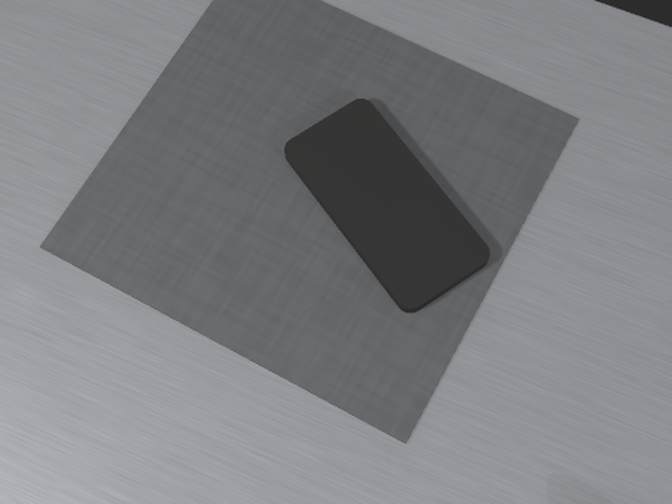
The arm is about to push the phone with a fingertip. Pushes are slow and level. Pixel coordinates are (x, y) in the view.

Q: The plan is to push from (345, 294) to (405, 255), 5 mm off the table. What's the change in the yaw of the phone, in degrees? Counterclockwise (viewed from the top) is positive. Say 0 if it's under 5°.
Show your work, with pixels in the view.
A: In the view, it goes mostly right.
The center of mass is at (384, 202).
The push's line passes below the center of mass.
Pushing right, below the center of mass, turns it counterclockwise.
Answer: 18
